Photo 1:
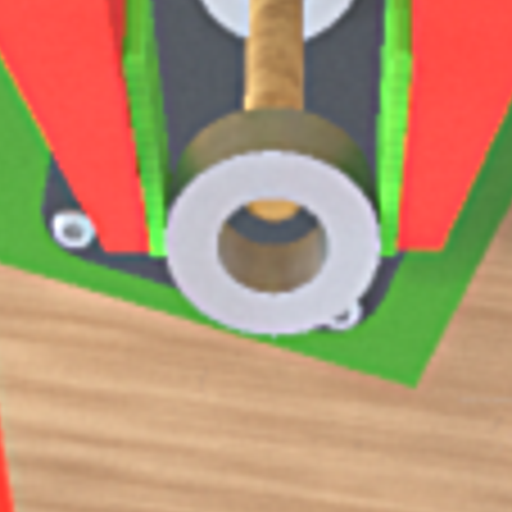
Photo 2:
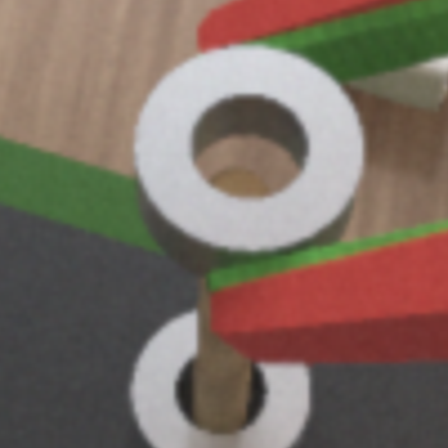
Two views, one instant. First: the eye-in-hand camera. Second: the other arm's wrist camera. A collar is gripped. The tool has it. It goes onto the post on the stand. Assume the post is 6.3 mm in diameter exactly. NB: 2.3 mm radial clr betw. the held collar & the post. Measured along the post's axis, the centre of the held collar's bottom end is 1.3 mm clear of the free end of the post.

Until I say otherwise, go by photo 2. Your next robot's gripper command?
It's lined up and straight, so guide it straight on.

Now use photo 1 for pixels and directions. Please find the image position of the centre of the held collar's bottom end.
(273, 199)

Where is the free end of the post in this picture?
(273, 199)

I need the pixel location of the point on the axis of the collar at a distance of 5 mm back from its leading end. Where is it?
(273, 226)

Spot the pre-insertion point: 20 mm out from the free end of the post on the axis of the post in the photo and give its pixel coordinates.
(271, 317)

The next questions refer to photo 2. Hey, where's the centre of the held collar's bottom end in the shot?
(245, 186)

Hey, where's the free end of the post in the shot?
(236, 192)

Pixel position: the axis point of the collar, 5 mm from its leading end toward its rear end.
(247, 162)

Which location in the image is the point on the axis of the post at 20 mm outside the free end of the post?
(244, 91)

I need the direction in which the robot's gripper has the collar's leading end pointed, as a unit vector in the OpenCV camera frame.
[-0.02, 0.48, 0.88]

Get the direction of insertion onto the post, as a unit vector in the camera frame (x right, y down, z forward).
[-0.02, 0.48, 0.88]

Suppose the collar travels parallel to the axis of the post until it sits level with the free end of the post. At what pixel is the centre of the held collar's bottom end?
(245, 193)

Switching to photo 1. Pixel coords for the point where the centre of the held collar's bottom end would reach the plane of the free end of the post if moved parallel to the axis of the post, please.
(273, 191)

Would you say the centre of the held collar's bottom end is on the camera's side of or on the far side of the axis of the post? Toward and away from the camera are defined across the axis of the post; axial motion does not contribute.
Camera's side
